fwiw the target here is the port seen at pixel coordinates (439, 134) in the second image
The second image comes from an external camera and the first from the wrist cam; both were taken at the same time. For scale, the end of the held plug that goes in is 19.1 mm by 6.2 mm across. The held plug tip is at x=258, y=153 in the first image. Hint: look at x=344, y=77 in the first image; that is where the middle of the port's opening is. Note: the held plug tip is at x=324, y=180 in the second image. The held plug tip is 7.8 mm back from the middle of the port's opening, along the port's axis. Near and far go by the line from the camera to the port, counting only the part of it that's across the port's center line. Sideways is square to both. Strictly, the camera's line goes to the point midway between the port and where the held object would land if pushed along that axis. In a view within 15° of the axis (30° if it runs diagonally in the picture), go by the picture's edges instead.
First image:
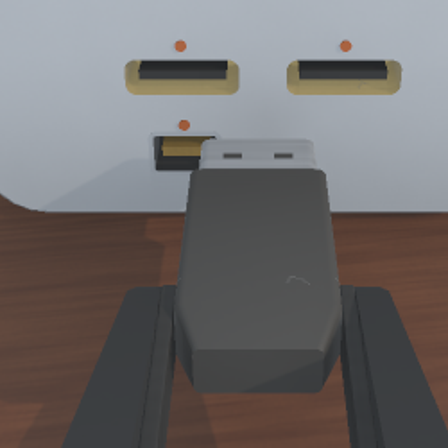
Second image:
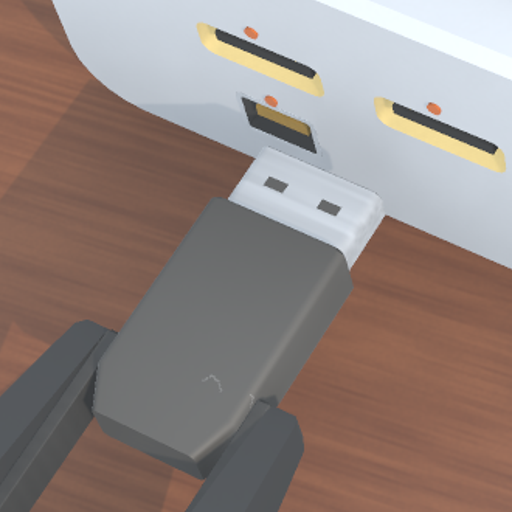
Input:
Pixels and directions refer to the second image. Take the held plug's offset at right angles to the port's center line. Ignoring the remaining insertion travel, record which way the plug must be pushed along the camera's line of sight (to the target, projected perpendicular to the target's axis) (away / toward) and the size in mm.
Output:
Toward, 15.4 mm

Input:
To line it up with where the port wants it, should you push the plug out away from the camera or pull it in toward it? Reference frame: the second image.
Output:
Pull in

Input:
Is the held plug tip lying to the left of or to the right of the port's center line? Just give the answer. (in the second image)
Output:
left

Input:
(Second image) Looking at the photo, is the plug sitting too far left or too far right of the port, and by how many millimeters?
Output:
Too far left, 9.5 mm

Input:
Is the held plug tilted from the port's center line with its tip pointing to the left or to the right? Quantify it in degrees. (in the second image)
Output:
0°
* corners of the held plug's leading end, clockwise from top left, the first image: x=201, y=138, x=314, y=138, x=313, y=168, x=202, y=168
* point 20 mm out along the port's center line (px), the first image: x=356, y=144
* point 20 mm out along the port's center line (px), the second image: x=364, y=251
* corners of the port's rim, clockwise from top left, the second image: x=371, y=92, x=503, y=147, x=507, y=176, x=378, y=122
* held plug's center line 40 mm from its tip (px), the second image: x=167, y=415
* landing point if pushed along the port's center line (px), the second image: x=353, y=137
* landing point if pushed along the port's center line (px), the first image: x=258, y=127

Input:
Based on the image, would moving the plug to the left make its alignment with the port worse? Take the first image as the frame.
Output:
Yes

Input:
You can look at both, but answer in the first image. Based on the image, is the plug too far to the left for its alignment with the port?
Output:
Yes
